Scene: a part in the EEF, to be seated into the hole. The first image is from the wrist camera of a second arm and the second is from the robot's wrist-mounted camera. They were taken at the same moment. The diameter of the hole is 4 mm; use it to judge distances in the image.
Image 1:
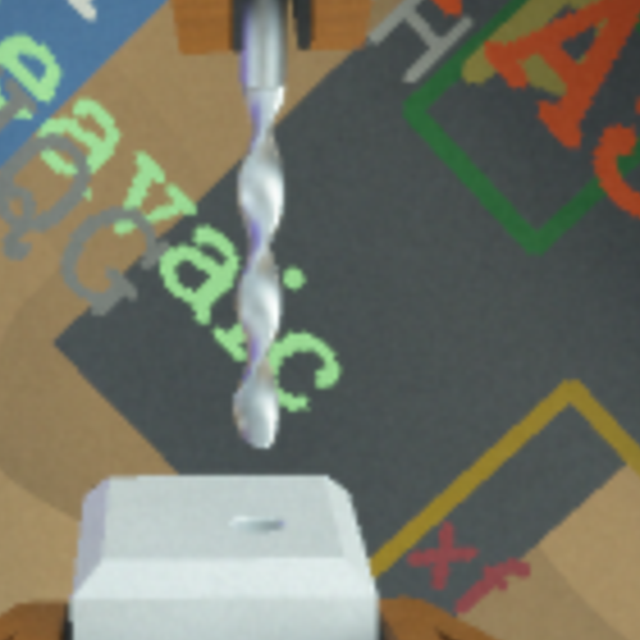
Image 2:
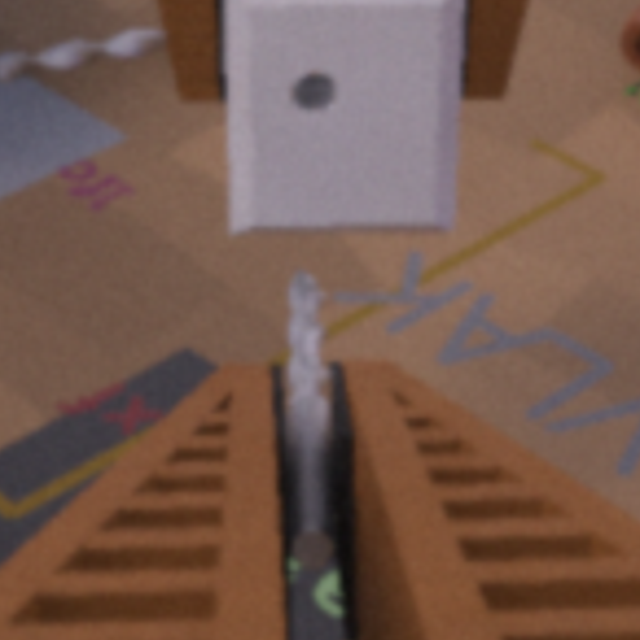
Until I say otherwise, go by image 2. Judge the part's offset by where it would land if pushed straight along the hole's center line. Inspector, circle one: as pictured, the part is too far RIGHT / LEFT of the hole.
Left

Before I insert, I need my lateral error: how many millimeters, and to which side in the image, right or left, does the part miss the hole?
1.2 mm, left

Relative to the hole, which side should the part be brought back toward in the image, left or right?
Right

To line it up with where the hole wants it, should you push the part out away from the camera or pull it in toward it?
Pull in

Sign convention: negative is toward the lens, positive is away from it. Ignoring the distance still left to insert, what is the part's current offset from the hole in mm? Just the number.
20.2

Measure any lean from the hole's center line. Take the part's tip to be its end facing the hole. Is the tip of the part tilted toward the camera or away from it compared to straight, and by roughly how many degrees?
Away from the camera, 11°

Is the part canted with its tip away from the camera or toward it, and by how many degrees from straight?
Tip away from the camera, 11°

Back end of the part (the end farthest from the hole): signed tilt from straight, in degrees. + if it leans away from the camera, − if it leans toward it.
-11°
